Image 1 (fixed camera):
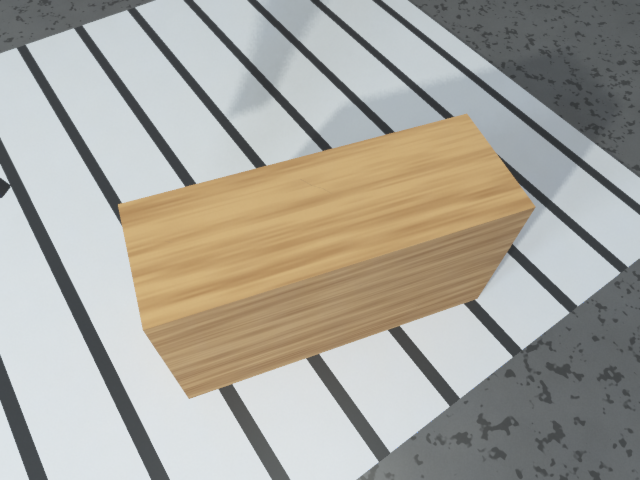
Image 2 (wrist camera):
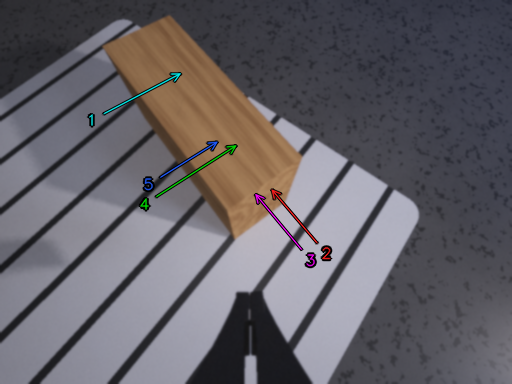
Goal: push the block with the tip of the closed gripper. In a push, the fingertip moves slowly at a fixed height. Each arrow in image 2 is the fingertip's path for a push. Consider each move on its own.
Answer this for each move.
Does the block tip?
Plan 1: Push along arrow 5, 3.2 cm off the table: No
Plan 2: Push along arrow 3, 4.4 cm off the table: No
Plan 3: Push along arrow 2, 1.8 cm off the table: No
